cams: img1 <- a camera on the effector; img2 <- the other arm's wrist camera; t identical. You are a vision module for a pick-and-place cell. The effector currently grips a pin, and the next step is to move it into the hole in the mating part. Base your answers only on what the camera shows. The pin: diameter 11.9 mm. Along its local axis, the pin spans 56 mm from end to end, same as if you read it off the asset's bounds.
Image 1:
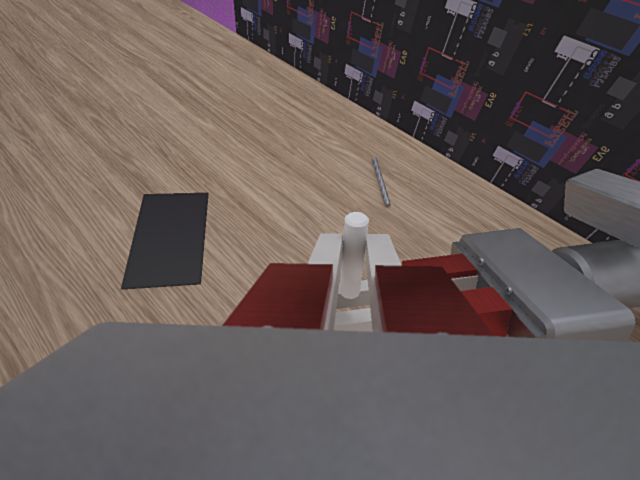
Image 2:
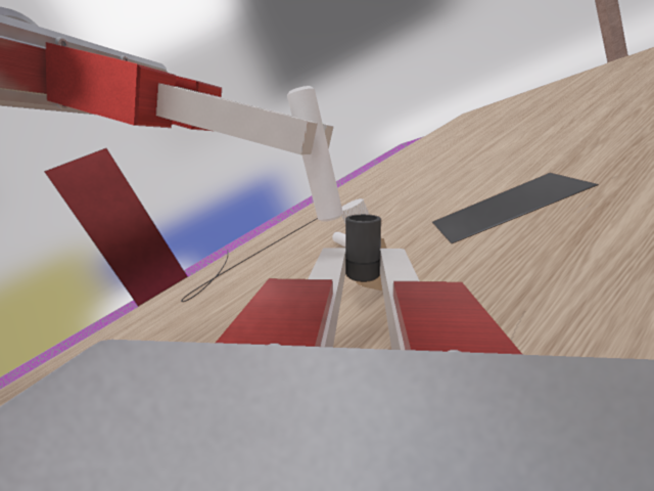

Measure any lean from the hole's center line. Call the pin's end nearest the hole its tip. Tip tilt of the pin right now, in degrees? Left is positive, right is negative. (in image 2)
-12.4°

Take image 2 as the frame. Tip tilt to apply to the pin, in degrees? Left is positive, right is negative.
+12.4°

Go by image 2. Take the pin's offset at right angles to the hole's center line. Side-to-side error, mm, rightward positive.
-15.3 mm

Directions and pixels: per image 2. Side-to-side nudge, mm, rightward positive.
15.3 mm

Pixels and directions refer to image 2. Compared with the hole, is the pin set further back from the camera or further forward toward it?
Further forward

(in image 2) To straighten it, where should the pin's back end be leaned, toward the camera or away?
It should be leaned toward the camera.

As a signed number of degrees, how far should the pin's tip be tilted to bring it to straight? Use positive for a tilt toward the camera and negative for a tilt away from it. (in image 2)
-1.9°
